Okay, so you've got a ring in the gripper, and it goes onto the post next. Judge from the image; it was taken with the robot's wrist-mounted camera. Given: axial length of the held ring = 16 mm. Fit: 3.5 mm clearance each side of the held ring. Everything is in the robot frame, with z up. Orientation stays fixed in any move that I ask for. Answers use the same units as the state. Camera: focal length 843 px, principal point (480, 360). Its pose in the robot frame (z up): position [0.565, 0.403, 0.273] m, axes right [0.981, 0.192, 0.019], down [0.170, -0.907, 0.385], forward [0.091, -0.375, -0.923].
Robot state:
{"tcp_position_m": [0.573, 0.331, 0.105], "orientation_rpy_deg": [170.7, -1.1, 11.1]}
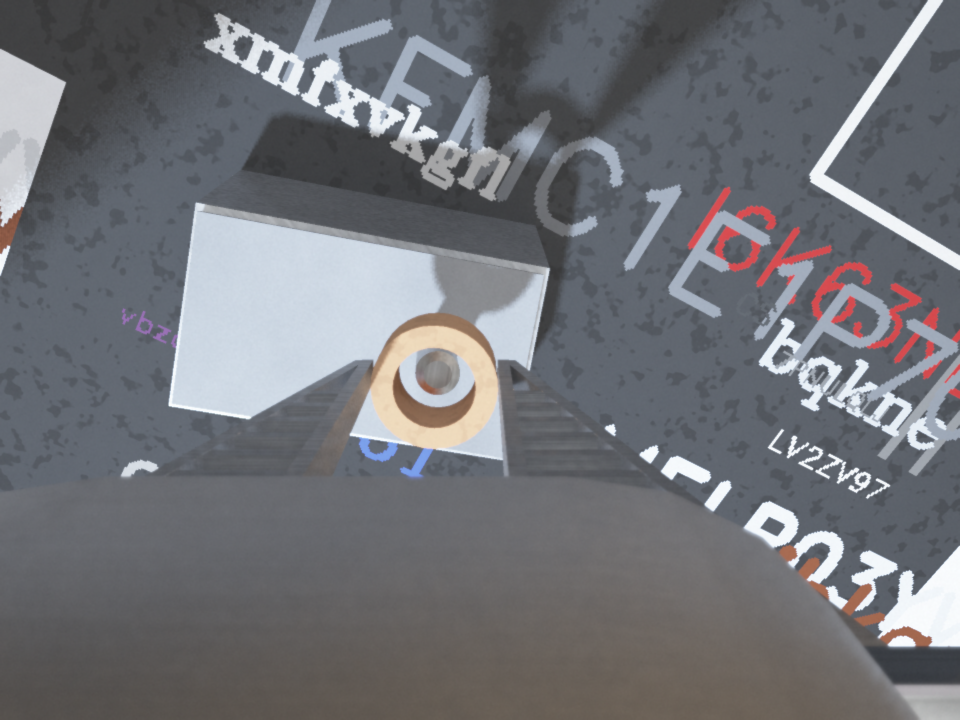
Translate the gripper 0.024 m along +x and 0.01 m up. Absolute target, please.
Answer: [0.597, 0.331, 0.115]
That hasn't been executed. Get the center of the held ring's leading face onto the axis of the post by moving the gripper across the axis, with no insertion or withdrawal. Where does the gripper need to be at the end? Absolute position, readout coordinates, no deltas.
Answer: [0.573, 0.329, 0.105]
